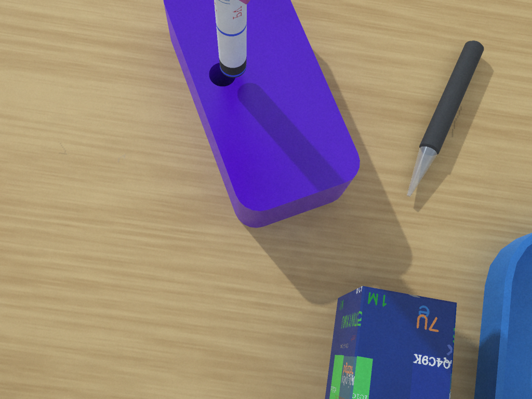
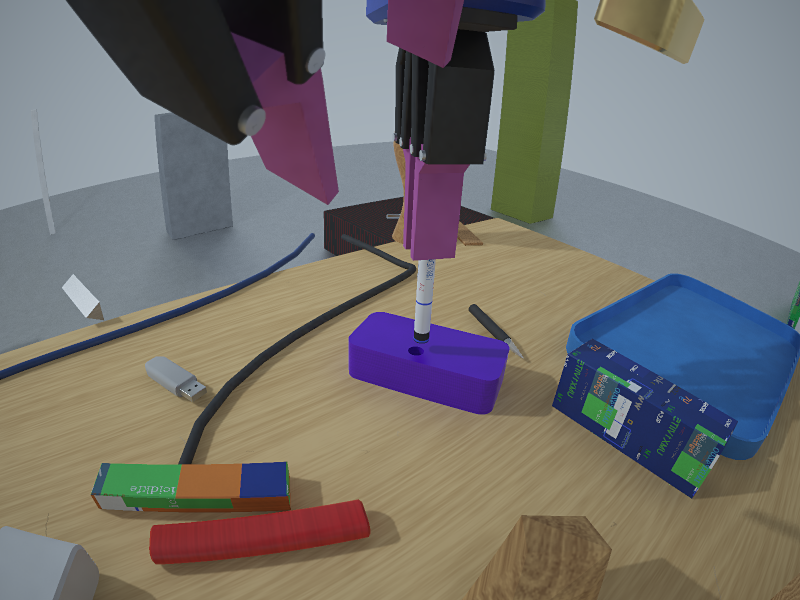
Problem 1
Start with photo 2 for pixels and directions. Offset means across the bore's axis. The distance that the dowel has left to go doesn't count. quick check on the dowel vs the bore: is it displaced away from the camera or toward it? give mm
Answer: away from the camera, 2.7 mm
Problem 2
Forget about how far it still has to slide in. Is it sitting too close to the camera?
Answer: No
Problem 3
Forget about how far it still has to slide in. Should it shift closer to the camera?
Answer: Yes
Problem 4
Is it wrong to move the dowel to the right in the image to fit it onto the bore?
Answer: Yes
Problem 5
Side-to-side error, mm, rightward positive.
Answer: 2.4 mm
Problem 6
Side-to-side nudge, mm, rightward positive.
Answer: -2.4 mm
